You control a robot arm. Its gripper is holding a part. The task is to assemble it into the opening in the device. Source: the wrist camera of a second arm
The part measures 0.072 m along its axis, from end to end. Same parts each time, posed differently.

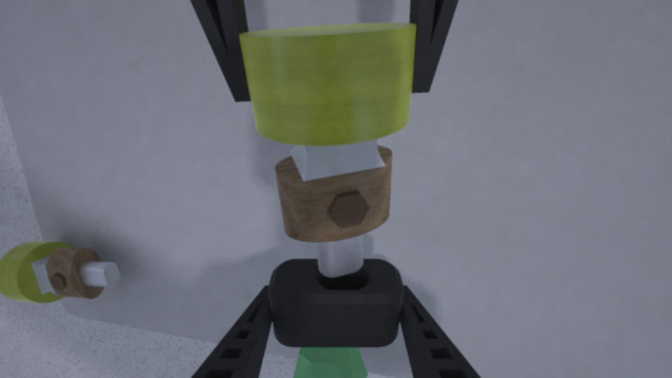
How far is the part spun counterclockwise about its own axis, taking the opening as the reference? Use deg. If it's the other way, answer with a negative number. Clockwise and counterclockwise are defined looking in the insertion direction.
+17.0

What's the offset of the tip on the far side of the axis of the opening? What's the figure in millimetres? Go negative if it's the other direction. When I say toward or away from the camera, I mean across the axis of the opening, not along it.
+1.9
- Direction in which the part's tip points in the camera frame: [0.05, 0.87, 0.50]

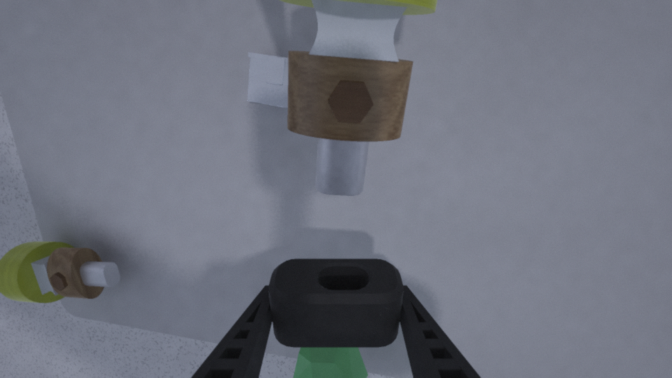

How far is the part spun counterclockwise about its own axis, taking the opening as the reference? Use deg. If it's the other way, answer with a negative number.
+1.8

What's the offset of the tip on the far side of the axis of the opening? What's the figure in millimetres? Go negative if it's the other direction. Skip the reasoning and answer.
+8.3
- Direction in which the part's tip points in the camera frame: [-0.08, 0.90, 0.43]

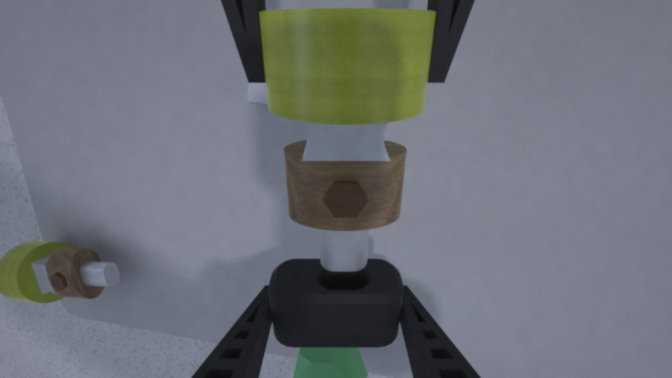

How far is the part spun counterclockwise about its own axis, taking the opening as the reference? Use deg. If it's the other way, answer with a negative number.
0.0

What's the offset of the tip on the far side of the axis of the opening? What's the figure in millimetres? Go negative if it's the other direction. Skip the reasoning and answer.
0.0
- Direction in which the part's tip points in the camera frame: [0.00, 0.89, 0.45]

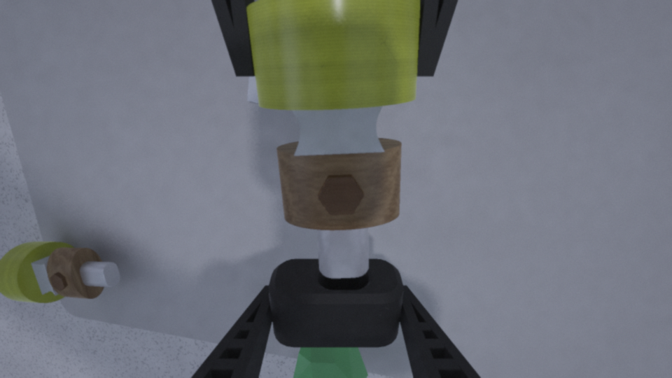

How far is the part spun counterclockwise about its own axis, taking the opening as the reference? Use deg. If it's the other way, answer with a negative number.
0.0

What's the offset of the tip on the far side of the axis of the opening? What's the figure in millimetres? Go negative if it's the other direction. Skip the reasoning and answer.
-5.1
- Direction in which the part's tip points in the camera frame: [0.04, 0.93, 0.36]

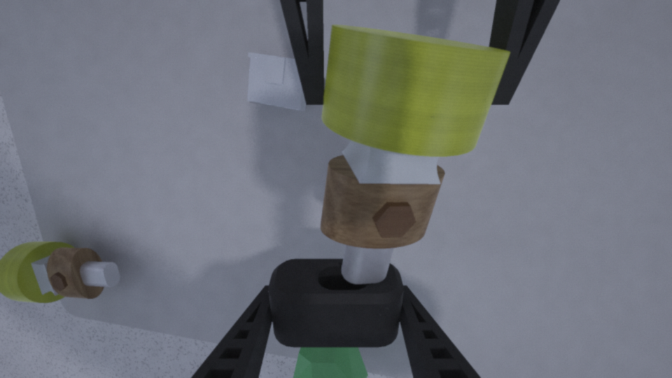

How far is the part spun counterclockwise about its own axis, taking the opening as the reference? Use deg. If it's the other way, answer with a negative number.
+12.7

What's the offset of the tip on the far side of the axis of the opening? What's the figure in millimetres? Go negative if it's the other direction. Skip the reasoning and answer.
-0.1
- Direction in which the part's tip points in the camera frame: [-0.13, 0.87, 0.48]

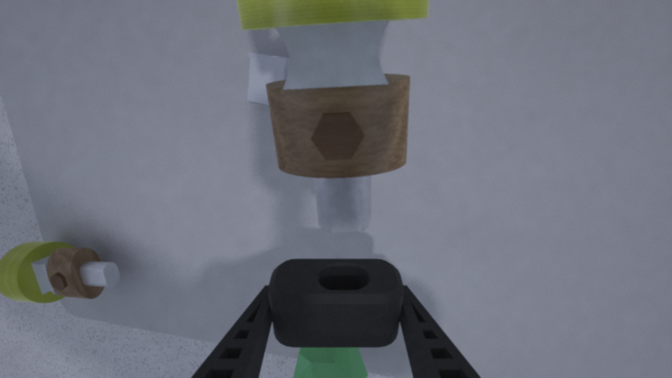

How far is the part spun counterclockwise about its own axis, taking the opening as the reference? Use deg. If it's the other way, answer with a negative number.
-2.7

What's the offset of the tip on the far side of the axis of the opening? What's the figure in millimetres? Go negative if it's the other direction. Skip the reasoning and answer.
-5.2
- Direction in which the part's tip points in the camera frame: [0.06, 0.89, 0.45]

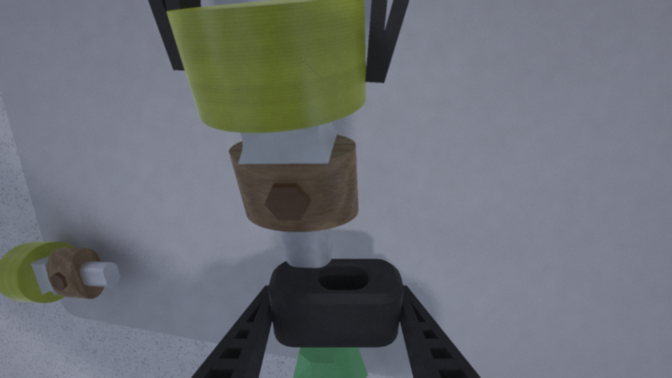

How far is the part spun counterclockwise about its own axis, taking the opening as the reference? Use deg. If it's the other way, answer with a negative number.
-6.9
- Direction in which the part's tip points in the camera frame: [0.07, 0.84, 0.53]

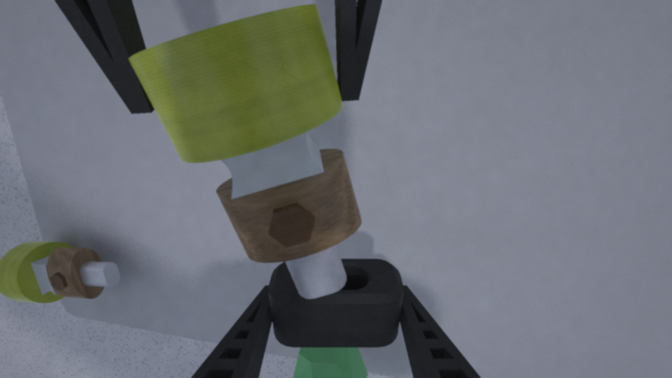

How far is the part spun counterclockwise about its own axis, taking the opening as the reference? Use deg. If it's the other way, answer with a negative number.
+6.3

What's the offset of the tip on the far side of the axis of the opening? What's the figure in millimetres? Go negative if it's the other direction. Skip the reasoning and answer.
-8.8
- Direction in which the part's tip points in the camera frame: [0.26, 0.86, 0.43]
